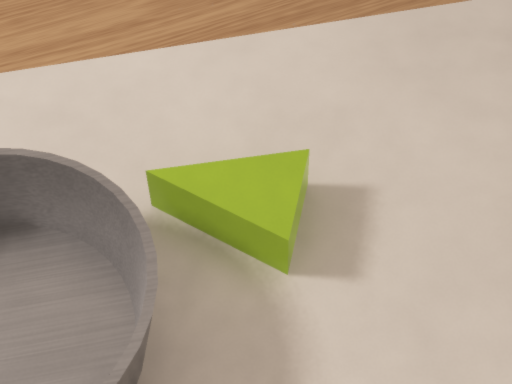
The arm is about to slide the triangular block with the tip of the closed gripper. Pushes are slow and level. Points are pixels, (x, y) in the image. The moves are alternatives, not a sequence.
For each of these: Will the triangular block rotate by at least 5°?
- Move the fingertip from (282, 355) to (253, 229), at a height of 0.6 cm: Yes.
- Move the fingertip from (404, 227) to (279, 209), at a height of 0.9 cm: No.
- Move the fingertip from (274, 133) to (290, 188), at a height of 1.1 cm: Yes.
